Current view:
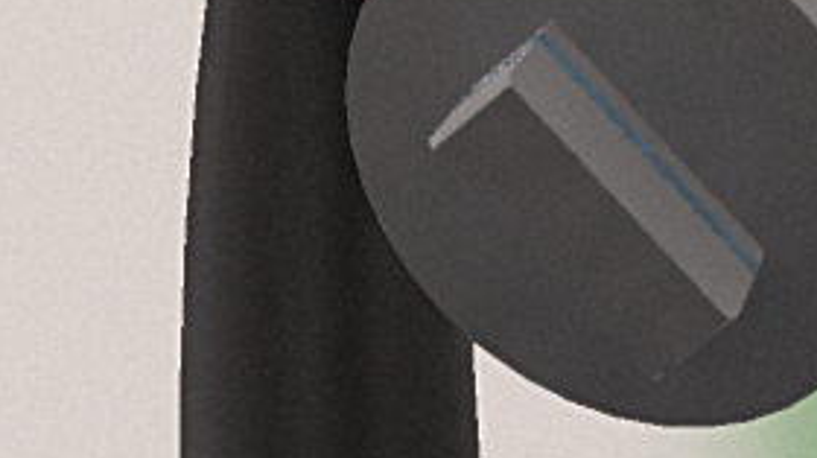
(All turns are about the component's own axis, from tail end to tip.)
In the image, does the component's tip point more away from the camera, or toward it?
Toward
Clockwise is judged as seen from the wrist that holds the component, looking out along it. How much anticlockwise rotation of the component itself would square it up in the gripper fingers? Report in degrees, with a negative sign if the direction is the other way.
-6.4
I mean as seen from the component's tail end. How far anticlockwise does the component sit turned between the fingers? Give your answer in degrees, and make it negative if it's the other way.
6.4
